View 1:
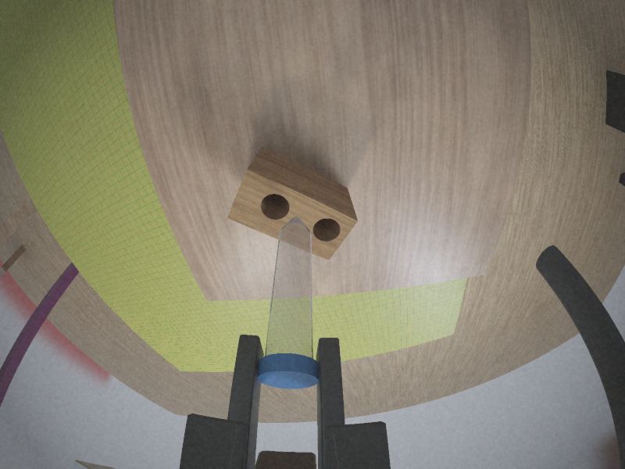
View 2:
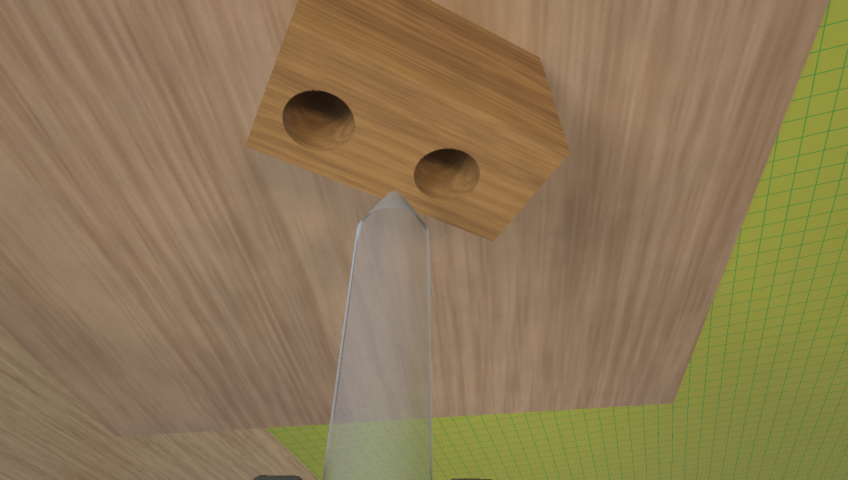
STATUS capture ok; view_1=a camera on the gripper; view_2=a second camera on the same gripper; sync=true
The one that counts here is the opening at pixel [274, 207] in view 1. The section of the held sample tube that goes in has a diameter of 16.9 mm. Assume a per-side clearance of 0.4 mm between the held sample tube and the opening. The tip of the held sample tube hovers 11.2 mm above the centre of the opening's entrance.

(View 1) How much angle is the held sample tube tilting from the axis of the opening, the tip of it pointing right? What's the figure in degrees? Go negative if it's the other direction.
-1

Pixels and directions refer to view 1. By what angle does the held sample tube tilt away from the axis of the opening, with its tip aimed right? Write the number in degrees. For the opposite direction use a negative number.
-1

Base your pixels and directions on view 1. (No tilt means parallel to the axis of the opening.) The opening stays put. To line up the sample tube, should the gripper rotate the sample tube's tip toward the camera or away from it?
Rotate the tip 5° away from the camera.

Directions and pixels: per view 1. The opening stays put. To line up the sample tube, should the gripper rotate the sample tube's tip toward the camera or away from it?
Rotate the tip 5° away from the camera.

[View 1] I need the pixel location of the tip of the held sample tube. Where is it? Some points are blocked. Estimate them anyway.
(296, 219)

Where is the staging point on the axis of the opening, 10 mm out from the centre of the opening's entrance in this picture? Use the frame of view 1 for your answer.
(272, 215)

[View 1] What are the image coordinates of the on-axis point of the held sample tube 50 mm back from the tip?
(292, 288)

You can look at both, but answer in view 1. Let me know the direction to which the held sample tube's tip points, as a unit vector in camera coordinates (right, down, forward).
[0.00, -0.64, 0.77]

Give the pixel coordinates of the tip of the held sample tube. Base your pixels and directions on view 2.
(394, 197)

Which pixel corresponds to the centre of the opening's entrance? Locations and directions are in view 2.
(446, 175)

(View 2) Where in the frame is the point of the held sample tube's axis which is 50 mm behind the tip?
(385, 357)

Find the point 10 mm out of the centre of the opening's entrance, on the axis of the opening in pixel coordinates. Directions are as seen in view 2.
(448, 200)

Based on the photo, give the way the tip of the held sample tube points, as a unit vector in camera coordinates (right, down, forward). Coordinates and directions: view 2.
[0.00, -0.64, 0.77]

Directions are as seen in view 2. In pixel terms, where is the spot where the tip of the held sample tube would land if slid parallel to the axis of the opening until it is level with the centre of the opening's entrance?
(396, 170)

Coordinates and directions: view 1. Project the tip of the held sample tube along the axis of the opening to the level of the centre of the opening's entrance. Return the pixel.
(297, 209)
